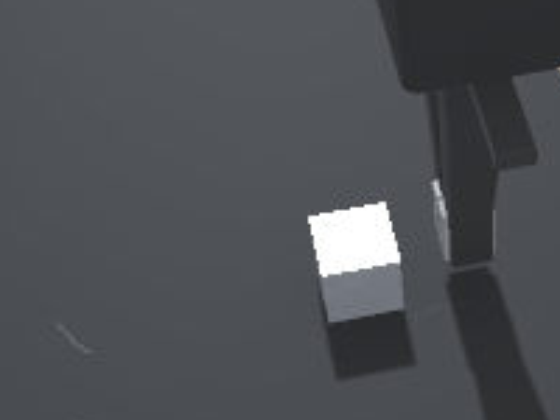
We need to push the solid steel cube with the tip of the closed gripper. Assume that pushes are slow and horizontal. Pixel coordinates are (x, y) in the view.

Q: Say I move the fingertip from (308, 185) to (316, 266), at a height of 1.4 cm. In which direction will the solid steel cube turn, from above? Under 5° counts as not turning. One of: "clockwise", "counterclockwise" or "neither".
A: counterclockwise
